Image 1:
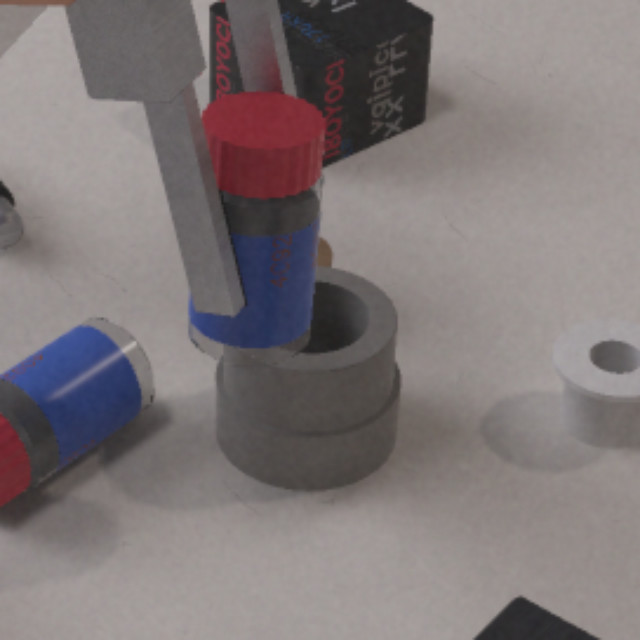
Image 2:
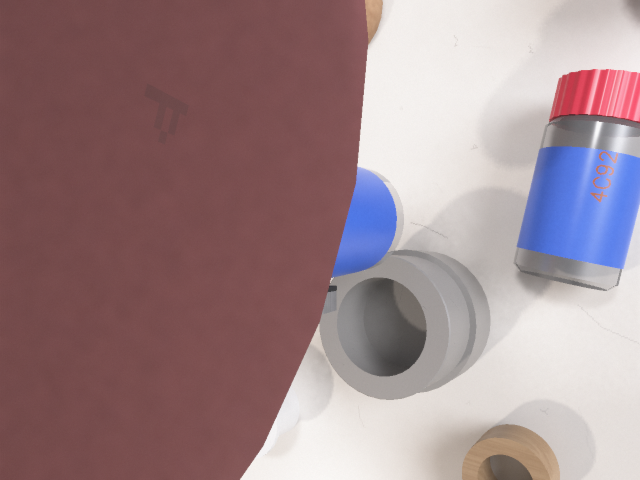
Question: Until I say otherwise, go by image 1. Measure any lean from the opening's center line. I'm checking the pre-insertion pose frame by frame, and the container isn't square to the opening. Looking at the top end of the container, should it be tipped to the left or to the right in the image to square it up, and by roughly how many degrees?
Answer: To the left, about 3°
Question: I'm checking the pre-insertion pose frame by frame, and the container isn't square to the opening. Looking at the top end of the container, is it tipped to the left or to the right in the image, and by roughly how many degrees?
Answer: To the right, about 3°
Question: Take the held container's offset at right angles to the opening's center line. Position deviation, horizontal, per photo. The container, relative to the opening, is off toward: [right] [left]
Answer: Left
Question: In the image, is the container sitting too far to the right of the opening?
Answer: No
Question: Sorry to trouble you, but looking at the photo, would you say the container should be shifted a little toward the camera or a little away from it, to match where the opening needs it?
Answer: away
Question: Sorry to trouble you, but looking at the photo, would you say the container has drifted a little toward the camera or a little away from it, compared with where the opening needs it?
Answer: toward
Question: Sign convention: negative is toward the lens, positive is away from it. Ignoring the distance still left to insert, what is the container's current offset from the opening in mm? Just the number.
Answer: -27.8
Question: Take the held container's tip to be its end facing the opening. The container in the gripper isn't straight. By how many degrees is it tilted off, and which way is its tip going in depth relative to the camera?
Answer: 5°, tip toward the camera
